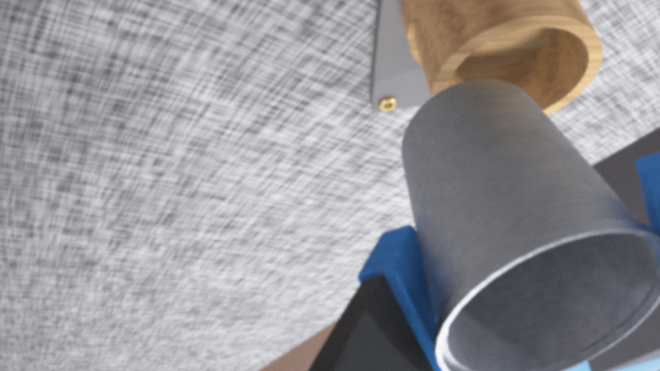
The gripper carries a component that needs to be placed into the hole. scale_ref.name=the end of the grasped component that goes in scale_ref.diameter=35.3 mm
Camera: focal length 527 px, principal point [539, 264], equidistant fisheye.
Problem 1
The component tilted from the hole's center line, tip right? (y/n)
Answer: no
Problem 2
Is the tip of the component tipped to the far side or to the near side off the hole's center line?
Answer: far side
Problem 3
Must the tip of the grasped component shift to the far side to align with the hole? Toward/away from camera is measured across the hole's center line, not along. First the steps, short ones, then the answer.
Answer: Tip at [472, 141], hole at [519, 79]
Gap along the axis ≈ 17.5 mm
Pushed straight in, it lands at [454, 87]
Its miss has a component of 15.4 px to the near side
Scale that way ≈ 2.2 px/mm
Offset = 15.4 / 2.2 = 7.0 mm
So: yes
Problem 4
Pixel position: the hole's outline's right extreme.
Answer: [589, 55]
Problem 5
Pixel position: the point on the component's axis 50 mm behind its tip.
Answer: [553, 304]
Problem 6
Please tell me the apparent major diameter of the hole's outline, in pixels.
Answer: 149 px
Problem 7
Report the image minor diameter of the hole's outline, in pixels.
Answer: 85 px
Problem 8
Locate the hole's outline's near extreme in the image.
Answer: [507, 33]
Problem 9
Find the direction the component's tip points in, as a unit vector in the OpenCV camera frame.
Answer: [-0.38, -0.74, 0.55]
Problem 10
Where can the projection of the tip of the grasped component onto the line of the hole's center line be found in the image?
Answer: [540, 131]
